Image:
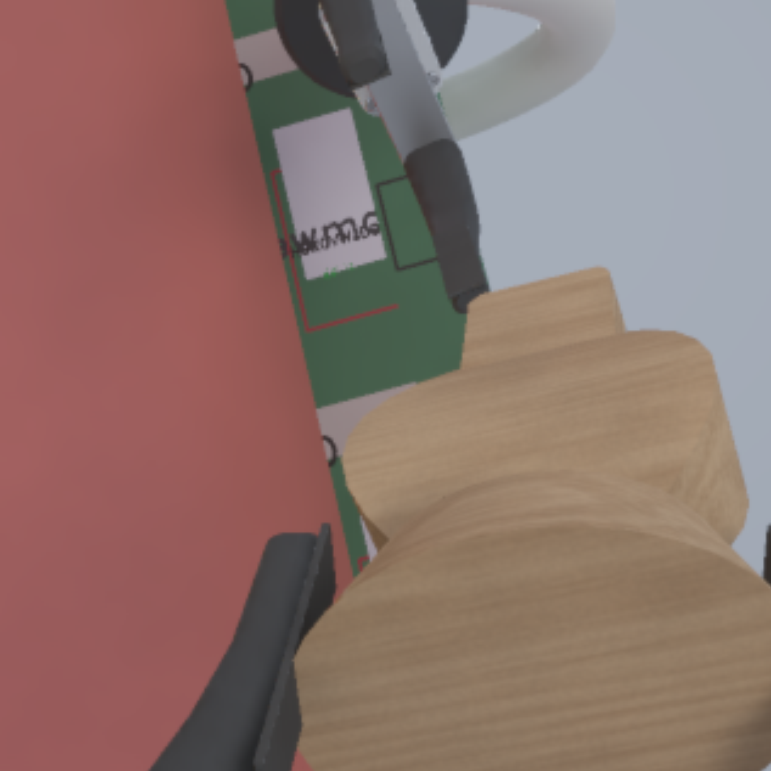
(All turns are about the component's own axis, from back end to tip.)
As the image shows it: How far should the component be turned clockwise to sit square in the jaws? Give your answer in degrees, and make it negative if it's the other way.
16
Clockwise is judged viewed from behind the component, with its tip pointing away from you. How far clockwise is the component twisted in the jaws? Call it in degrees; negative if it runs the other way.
-16
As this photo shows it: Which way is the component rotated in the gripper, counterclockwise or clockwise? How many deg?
Counterclockwise, 16 degrees
